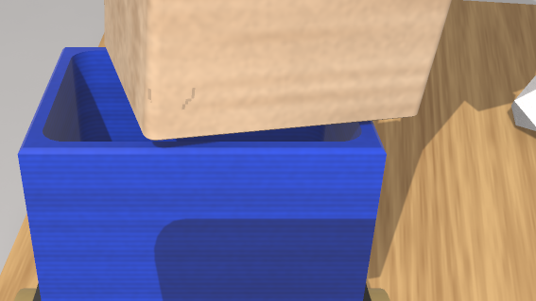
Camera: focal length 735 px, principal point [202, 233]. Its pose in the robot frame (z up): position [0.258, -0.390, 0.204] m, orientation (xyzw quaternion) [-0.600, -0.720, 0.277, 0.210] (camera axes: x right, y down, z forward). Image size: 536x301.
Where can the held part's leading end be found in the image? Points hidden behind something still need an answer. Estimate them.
[254, 77]
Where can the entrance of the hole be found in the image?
[202, 90]
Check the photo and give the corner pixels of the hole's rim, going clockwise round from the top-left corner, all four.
[73, 50], [330, 50], [366, 141], [37, 141]
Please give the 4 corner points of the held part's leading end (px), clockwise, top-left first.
[102, 41], [334, 29], [421, 117], [145, 142]
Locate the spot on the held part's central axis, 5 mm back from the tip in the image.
[260, 28]
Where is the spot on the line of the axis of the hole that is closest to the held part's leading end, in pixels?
[202, 71]
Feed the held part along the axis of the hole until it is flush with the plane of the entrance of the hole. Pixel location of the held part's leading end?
[253, 96]
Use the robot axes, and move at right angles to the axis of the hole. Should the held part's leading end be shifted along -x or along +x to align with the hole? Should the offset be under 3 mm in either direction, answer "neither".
neither
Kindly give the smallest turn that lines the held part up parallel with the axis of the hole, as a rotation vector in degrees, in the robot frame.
[5, -4, 1]
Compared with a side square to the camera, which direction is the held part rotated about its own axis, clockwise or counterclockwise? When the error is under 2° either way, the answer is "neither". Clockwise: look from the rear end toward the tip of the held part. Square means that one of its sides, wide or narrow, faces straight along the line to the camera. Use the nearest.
counterclockwise
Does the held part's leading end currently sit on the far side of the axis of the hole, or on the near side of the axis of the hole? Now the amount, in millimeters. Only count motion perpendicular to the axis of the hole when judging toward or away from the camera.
1.3 mm to the near side
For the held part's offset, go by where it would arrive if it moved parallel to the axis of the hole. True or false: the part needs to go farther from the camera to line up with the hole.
True
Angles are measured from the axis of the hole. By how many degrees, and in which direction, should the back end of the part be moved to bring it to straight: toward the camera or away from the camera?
5°, away from the camera
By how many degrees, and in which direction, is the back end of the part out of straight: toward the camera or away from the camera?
5°, toward the camera
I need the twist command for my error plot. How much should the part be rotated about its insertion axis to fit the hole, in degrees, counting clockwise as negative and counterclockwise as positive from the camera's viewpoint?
-17°
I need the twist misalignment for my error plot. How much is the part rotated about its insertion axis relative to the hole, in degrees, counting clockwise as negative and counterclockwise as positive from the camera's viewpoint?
17°
